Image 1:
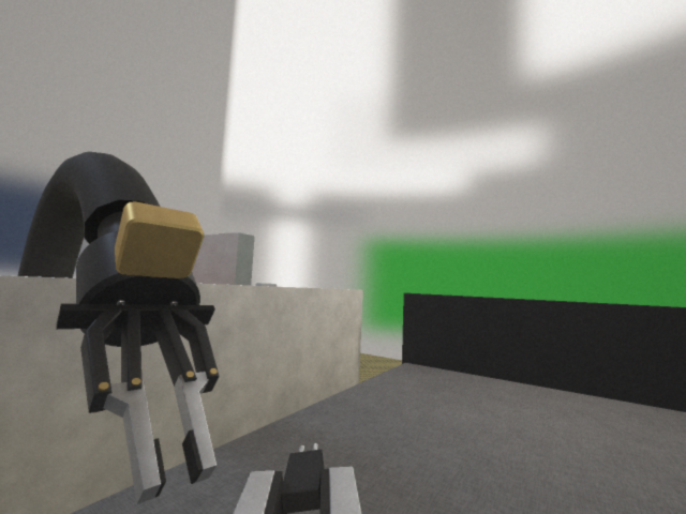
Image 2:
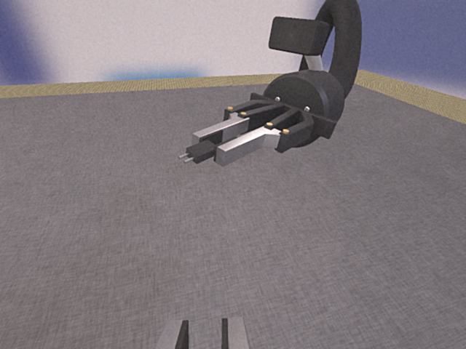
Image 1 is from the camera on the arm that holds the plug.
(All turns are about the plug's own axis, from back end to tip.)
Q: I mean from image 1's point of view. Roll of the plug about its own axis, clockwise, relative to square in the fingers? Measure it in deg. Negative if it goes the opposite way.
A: -6

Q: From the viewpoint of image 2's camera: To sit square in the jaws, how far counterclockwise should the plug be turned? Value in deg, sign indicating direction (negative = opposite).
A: 6

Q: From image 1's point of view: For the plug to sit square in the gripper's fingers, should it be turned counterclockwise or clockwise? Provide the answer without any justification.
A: Clockwise

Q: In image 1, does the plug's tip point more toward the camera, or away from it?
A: Away
